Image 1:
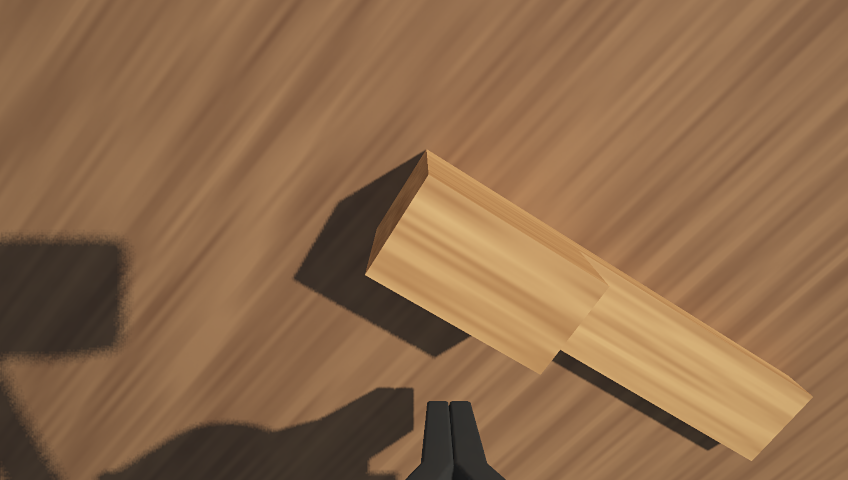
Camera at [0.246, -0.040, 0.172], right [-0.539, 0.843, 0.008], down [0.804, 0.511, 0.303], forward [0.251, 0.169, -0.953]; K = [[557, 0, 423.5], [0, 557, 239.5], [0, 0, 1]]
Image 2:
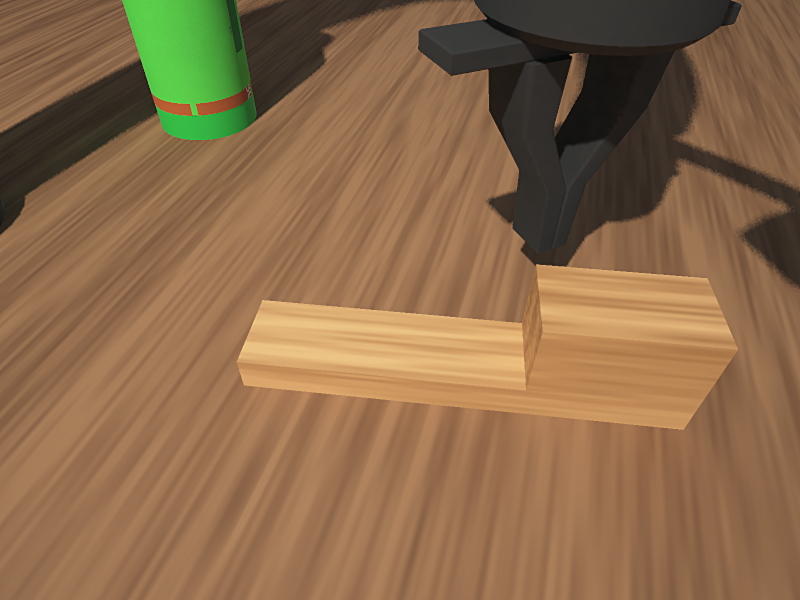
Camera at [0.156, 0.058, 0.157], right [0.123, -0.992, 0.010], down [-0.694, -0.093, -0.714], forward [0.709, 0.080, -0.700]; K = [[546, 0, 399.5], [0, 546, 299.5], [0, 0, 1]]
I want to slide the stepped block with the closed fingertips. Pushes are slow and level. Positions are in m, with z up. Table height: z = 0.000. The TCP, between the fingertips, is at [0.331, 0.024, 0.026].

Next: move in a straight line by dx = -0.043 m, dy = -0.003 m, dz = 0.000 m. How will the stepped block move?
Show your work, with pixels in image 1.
The push goes from [448, 426] to [523, 312].
In image 1, it goes mostly up.
The center of mass is at [552, 293]. Projected to the push's height, it's at [560, 308].
The push's line passes left of the center of mass.
Pushing up, left of the center of mass, turns it clockwise.
Answer: It slides, and turns clockwise by about 10° (seen from above).

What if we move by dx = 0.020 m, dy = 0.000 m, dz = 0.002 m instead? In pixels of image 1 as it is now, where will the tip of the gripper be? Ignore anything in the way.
[413, 476]
